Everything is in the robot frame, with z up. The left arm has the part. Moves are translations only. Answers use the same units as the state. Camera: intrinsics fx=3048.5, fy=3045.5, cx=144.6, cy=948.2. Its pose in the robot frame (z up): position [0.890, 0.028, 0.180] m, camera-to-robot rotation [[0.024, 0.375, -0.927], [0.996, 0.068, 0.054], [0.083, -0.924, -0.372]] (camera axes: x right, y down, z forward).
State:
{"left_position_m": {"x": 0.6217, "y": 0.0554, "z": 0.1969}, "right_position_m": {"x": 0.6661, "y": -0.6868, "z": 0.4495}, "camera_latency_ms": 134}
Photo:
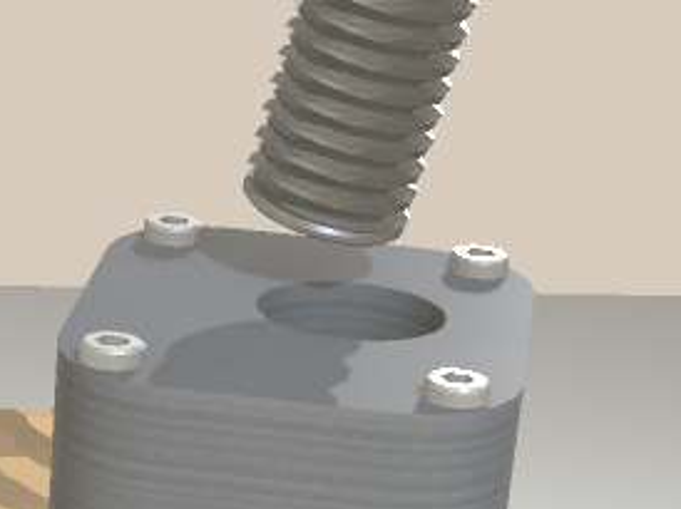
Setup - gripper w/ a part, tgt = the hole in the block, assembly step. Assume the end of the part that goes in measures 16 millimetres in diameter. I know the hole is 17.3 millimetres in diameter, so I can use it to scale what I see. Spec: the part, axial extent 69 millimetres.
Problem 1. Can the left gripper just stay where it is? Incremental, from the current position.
{"x": 0.0000, "y": 0.0000, "z": 0.0000}
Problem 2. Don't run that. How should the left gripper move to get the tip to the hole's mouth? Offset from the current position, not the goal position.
{"x": 0.0089, "y": 0.0027, "z": -0.0073}
